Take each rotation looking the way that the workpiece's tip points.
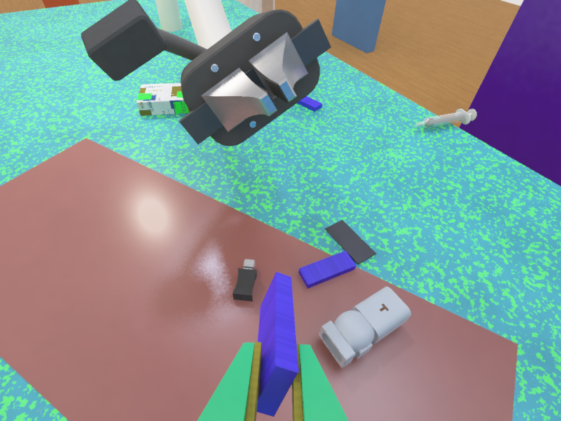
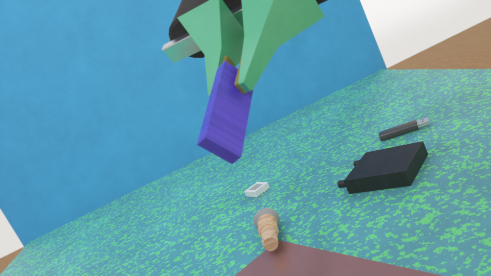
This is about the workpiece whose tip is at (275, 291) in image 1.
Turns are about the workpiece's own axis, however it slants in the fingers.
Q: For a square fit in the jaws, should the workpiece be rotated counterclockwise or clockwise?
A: counterclockwise
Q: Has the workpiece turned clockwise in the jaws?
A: yes
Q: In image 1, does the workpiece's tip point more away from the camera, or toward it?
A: away
